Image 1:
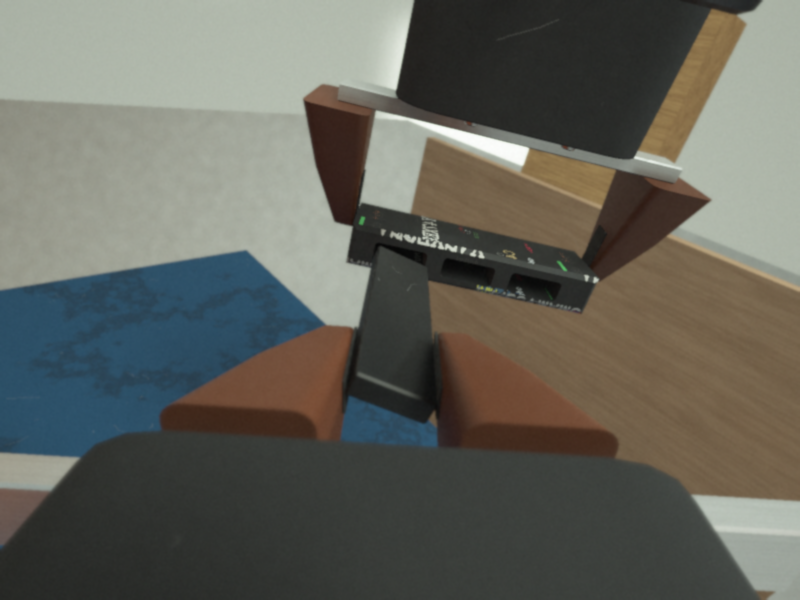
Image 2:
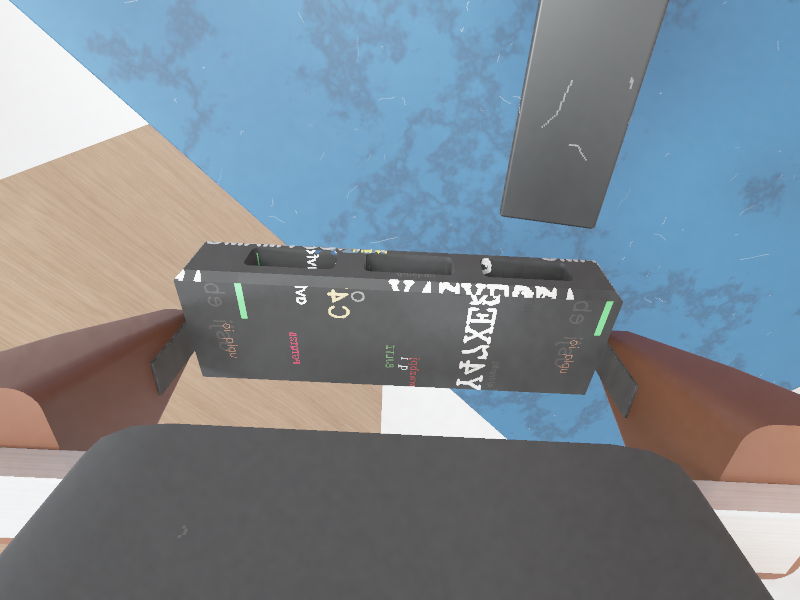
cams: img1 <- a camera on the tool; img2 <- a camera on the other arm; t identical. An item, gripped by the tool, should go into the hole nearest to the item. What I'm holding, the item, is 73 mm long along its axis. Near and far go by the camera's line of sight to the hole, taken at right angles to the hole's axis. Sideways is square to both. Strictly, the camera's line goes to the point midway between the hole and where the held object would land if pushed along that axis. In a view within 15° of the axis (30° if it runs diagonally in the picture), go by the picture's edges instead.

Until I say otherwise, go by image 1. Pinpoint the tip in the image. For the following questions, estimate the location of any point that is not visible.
[399, 263]
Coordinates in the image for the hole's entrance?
[399, 257]
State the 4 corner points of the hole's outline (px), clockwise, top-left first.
[375, 241], [428, 253], [423, 273], [371, 261]
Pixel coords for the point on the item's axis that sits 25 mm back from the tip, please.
[397, 295]
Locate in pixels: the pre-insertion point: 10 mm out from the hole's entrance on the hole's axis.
[398, 267]
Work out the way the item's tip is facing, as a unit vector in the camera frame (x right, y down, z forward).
[0.02, -0.46, 0.89]
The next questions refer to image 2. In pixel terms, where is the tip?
[545, 217]
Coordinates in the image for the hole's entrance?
[525, 269]
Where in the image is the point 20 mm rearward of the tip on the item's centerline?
[571, 116]
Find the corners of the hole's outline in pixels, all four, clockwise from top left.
[479, 258], [564, 262], [575, 281], [483, 276]
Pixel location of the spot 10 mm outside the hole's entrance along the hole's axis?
[534, 231]
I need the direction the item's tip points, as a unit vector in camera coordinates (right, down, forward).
[-0.04, 0.82, 0.58]
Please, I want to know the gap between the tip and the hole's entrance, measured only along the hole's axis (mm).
15.0
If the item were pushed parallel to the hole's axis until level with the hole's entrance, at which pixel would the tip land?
[530, 277]
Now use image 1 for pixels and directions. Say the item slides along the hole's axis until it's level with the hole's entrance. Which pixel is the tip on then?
[400, 248]
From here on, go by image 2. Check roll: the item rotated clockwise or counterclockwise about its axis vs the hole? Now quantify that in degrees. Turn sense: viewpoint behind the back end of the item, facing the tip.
13° clockwise
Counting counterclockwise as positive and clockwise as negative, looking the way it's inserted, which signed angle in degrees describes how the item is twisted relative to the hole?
-13°
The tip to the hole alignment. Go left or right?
Left
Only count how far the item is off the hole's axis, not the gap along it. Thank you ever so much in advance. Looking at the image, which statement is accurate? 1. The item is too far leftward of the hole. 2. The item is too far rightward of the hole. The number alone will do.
2
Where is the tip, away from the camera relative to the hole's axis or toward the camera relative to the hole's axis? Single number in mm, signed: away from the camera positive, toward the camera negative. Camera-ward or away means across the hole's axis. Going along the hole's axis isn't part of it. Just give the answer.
-3.4
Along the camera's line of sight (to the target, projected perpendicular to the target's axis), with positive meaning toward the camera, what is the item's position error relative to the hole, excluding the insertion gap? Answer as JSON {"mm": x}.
{"mm": 3.4}
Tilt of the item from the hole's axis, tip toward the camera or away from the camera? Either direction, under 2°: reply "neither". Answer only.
neither
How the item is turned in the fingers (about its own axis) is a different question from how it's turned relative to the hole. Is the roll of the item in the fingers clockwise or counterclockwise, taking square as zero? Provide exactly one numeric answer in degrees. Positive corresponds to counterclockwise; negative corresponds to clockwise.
-22
